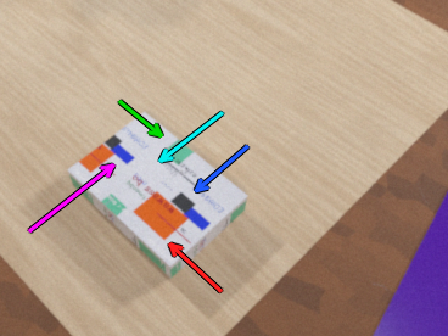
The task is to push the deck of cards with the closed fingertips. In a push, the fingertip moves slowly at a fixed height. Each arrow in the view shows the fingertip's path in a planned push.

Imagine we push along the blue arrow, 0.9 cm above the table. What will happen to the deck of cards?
It slides, and turns clockwise by about 25° (seen from above).
